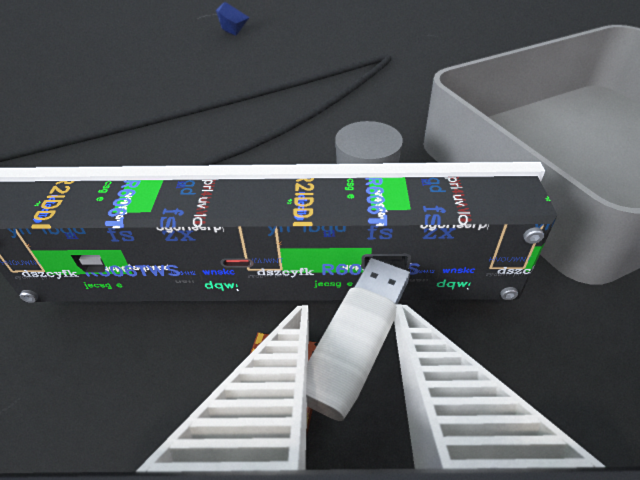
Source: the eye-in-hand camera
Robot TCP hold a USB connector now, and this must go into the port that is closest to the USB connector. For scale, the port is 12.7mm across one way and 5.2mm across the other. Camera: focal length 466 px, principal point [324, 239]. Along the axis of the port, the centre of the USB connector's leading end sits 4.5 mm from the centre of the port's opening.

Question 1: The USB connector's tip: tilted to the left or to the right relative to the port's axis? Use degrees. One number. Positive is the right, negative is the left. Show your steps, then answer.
Tip at [389, 269]
30 mm back along its center line: [345, 353]
If it were straight, that would be at [400, 362]
The difference has a component of 54.0 px to the left
At about 4.06 px/mm, that's 54.0 / 4.06 = 13.3 mm
Its back end leans asin(13.3 / 30) = 26° that way, so its tip points to the right
=> 26
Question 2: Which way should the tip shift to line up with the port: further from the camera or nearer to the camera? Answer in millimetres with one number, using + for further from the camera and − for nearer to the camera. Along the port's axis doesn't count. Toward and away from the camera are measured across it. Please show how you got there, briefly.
Tip at [389, 269], port at [385, 261]
Gap along the axis ≈ 4.5 mm
Pushed straight in, it lands at [388, 257]
Its miss has a component of 3.9 px nearer to the camera
Scale that way ≈ 2.24 px/mm
Offset = 3.9 / 2.24 = 1.7 mm
=> 1.7
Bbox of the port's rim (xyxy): [364, 255, 408, 267]
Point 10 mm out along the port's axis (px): [388, 288]
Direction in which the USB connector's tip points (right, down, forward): [0.45, -0.67, 0.59]
